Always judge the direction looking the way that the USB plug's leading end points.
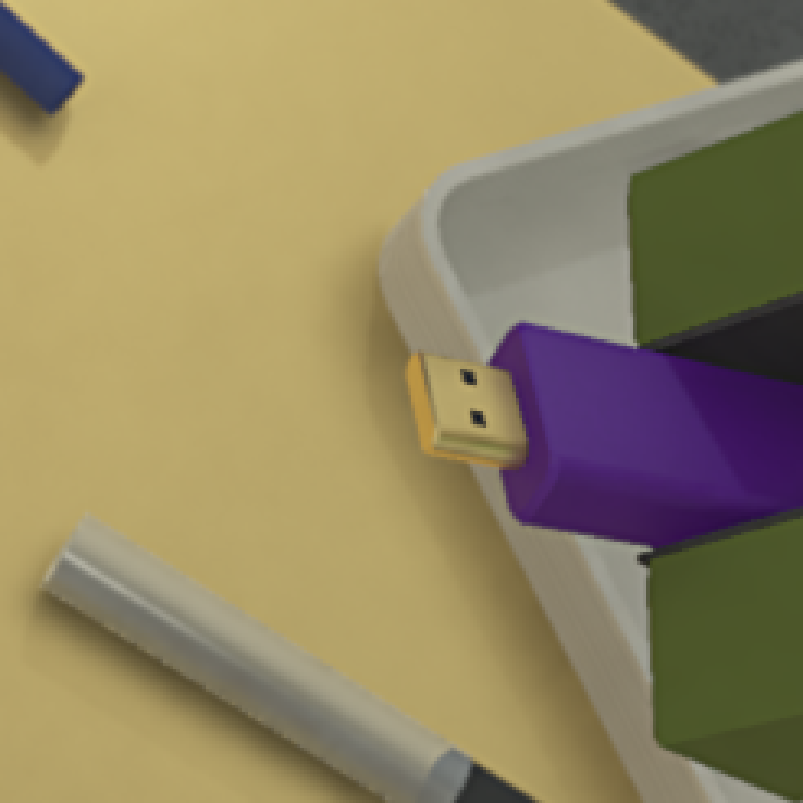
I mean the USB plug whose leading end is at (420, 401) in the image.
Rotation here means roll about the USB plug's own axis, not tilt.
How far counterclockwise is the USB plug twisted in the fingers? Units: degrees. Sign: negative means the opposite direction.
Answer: -19
